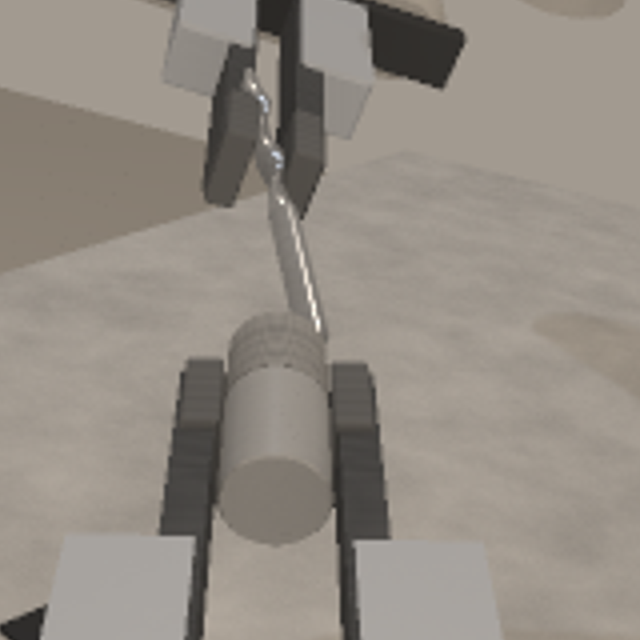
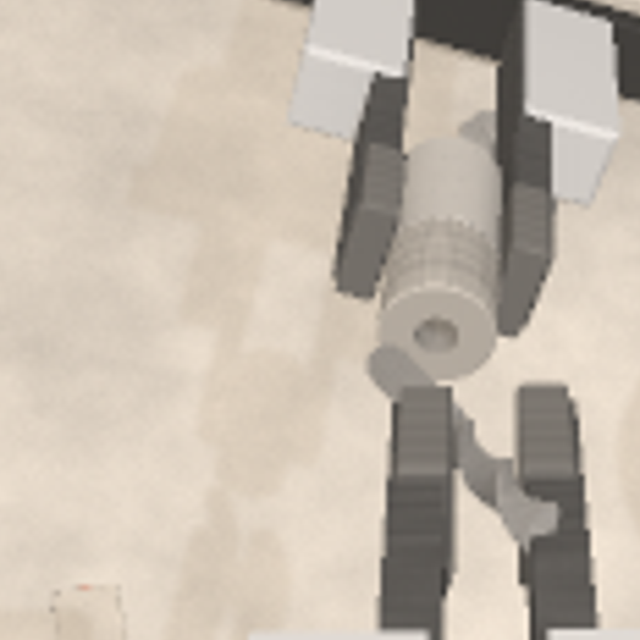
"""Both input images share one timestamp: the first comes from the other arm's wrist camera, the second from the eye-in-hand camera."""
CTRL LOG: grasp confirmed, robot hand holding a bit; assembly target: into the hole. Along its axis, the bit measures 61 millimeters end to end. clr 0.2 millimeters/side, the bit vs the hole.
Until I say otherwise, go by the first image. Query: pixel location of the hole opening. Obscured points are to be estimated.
[277, 352]
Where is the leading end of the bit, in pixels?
[313, 342]
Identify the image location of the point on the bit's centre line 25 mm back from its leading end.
[285, 224]
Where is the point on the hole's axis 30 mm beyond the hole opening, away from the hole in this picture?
[279, 266]
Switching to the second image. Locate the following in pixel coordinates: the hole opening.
[436, 336]
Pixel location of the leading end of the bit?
[386, 364]
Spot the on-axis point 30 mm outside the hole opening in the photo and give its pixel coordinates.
[425, 488]
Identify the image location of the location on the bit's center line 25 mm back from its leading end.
[439, 419]
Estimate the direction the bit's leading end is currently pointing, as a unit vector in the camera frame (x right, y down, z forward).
[-0.30, -0.29, 0.91]
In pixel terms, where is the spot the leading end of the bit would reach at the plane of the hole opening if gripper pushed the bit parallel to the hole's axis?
[389, 334]
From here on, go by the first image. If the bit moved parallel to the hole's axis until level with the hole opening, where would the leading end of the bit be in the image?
[314, 362]
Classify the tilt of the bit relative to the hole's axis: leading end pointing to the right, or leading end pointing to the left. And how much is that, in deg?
11 degrees right
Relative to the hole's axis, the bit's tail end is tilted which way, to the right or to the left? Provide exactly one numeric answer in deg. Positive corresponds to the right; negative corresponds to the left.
-11
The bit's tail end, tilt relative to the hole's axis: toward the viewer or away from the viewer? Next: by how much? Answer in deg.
27 degrees toward
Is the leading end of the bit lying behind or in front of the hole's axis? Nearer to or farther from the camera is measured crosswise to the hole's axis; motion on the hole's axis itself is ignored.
behind
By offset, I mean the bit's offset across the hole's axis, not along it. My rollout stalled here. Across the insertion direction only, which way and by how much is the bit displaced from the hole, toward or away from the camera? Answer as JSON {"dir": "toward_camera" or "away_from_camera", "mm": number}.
{"dir": "away_from_camera", "mm": 1.9}
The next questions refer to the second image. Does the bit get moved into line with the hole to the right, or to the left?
right
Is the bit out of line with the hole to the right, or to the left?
left
